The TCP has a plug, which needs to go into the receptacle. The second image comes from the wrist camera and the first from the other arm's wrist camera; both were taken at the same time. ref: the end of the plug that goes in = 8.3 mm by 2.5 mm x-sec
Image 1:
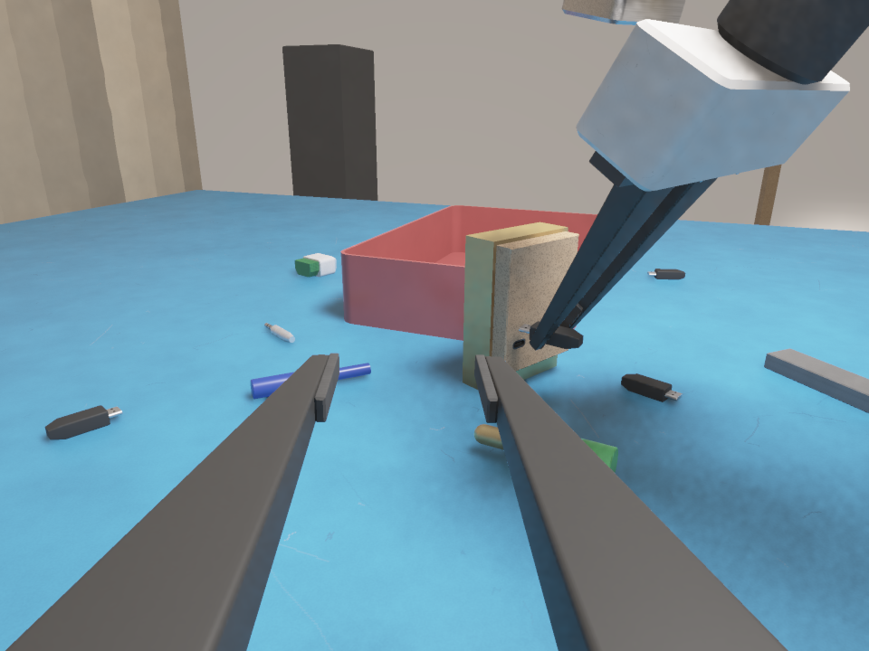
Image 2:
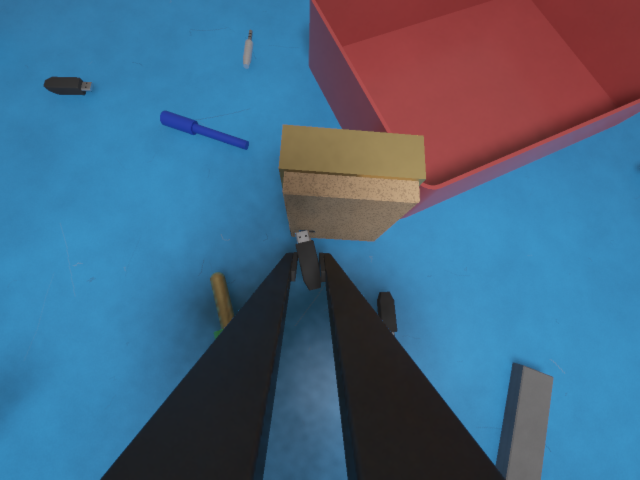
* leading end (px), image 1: (521, 327)
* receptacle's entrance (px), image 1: (519, 343)
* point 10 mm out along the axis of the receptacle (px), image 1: (532, 349)
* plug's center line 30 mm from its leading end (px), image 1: (573, 340)
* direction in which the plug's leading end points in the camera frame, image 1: [-0.84, -0.22, 0.50]
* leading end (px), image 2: (301, 231)
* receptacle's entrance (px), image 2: (307, 231)
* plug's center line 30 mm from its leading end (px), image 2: (313, 282)
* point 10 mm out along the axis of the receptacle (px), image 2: (306, 246)
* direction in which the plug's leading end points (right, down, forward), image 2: [-0.23, -0.95, 0.19]
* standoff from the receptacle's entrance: 3.7 mm
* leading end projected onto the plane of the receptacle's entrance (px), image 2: (302, 225)
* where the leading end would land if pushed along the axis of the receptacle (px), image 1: (516, 325)

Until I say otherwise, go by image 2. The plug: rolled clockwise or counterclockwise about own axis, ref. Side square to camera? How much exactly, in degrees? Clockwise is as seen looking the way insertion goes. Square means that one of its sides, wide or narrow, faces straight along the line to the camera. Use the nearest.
Unclear from this view: somewhere between 16.0° clockwise and 18.0° counterclockwise. I'd look again from closer, or from another side.

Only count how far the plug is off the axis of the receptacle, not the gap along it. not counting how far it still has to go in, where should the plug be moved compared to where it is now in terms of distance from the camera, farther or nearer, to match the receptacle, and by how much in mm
farther, 11.7 mm

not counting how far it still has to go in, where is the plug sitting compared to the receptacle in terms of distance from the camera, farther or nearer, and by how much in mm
nearer, 11.7 mm

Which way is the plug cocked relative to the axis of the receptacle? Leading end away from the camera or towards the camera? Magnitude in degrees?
towards, 1.3°

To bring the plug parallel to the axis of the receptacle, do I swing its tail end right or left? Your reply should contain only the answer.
left

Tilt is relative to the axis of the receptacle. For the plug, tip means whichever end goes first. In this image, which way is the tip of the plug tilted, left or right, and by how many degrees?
Left, 16.1 degrees

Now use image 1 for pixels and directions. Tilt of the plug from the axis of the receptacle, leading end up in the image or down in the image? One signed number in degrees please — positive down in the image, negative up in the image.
+5.7
